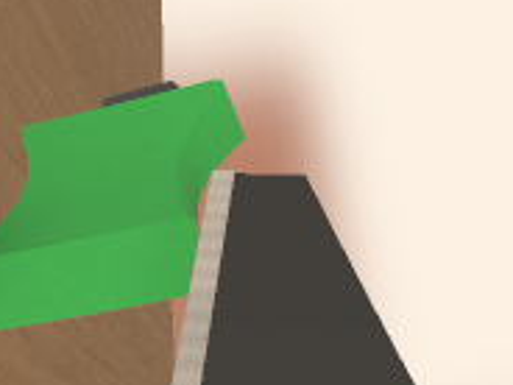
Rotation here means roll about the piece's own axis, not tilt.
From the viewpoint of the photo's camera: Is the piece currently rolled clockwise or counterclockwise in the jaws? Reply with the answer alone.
Counterclockwise
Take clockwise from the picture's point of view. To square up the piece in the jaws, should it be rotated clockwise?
Yes
